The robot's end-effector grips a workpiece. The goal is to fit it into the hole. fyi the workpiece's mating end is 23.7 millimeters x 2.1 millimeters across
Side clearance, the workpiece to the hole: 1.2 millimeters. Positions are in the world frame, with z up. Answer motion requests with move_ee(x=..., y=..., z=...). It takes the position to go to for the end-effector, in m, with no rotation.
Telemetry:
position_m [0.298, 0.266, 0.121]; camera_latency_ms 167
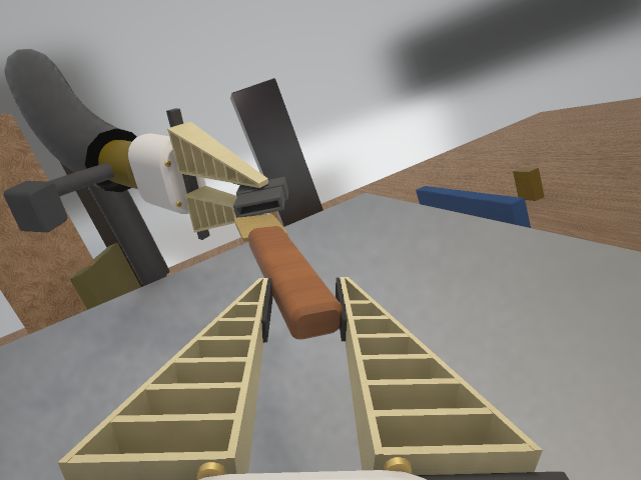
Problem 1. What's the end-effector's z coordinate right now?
0.121 m
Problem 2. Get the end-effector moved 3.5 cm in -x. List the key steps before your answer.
Now at [0.298, 0.266, 0.121]
Move by [-0.035, 0.000, 0.000]
x: 0.298 - 0.035 = 0.263
y: 0.266 + 0.000 = 0.266
z: 0.121 + 0.000 = 0.121
=> move_ee(x=0.263, y=0.266, z=0.121)
